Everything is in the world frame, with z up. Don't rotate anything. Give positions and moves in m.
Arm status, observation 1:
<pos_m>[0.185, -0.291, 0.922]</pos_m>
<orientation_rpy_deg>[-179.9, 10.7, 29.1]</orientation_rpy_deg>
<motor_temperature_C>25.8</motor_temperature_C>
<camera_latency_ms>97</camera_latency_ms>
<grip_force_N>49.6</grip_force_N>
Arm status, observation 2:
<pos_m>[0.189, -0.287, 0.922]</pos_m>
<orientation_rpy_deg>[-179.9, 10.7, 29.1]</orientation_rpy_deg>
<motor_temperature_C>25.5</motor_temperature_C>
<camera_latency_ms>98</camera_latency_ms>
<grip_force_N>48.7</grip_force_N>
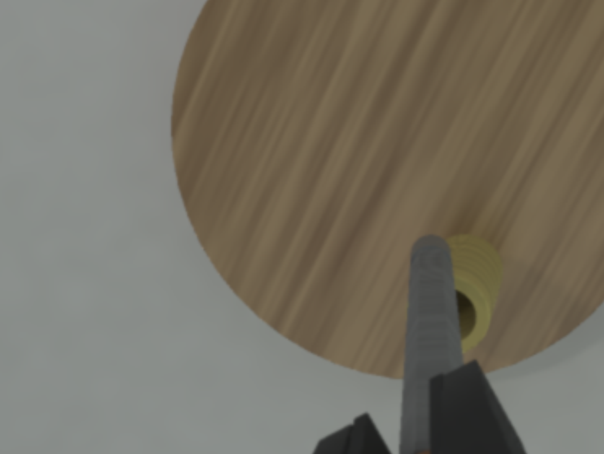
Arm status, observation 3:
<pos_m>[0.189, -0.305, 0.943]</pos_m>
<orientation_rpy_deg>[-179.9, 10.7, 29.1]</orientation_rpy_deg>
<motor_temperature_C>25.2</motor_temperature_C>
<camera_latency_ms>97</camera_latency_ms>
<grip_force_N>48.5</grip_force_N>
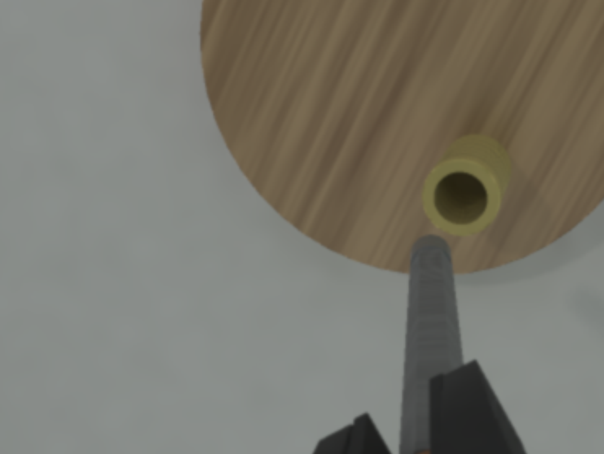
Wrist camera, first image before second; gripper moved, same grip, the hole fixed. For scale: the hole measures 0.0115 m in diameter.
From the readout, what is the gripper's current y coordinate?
-0.305 m
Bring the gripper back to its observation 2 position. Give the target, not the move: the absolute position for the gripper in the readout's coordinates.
[0.189, -0.287, 0.922]
